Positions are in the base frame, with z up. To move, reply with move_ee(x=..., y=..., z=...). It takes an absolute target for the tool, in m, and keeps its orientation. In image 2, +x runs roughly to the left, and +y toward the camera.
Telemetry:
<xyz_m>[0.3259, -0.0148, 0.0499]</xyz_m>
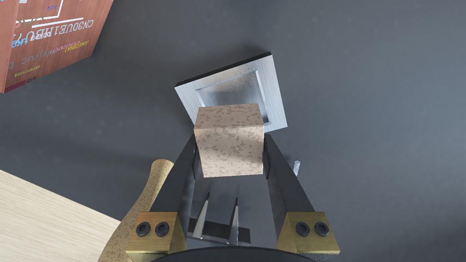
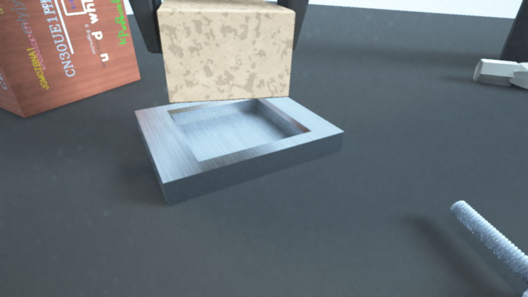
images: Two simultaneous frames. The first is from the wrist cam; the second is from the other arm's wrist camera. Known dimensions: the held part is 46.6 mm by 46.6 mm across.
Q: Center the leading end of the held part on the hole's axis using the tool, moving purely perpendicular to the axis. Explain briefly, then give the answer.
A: Now at [0.3259, -0.0148, 0.0499]
Move by [-0.0028, -0.0081, 0.0000]
x: 0.3259 - 0.0028 = 0.3231
y: -0.0148 - 0.0081 = -0.0229
z: 0.0499 + 0.0000 = 0.0499
Answer: move_ee(x=0.3231, y=-0.0229, z=0.0499)
